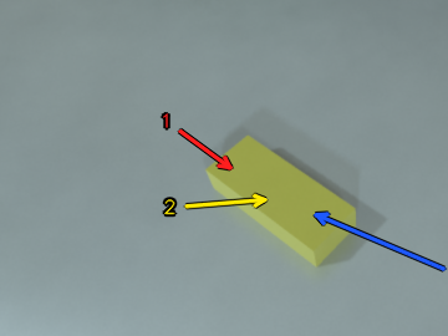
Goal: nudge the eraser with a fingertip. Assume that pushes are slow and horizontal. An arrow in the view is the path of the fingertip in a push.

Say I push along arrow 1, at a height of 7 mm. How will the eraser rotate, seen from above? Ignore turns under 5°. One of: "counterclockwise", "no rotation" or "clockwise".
no rotation
